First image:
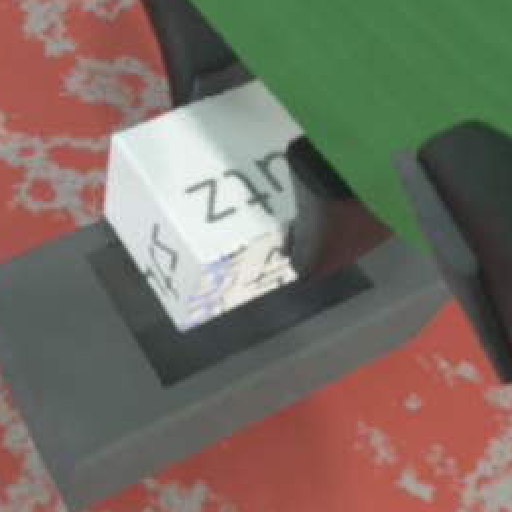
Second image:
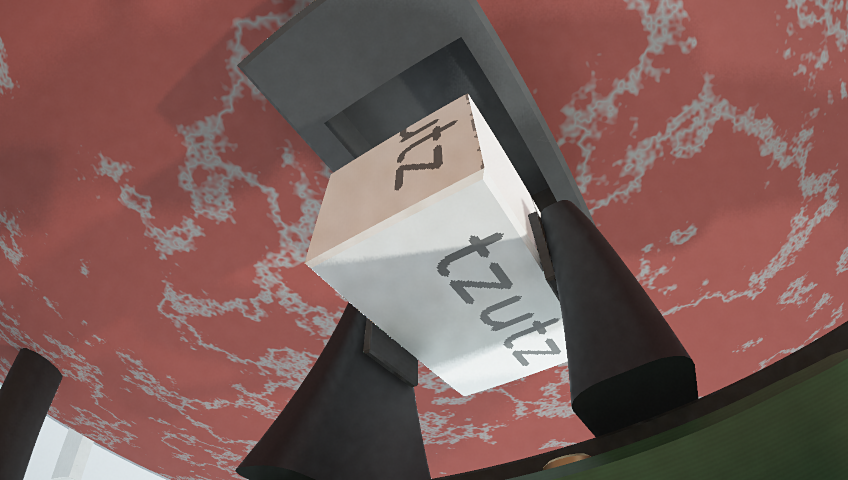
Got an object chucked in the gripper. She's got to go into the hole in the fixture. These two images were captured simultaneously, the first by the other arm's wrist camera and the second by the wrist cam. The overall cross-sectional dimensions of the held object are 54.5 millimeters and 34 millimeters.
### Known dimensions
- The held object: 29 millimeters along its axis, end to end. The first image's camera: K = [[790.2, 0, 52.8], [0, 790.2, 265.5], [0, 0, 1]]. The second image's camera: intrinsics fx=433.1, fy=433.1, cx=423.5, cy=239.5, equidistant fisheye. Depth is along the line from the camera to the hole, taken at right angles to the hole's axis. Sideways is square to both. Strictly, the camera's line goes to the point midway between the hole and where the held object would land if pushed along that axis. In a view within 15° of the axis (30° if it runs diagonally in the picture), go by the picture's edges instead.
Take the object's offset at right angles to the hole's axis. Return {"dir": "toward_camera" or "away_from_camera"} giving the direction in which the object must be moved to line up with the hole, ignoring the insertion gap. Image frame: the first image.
{"dir": "away_from_camera"}
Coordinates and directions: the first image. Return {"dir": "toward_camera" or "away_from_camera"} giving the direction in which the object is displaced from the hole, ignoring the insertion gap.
{"dir": "toward_camera"}
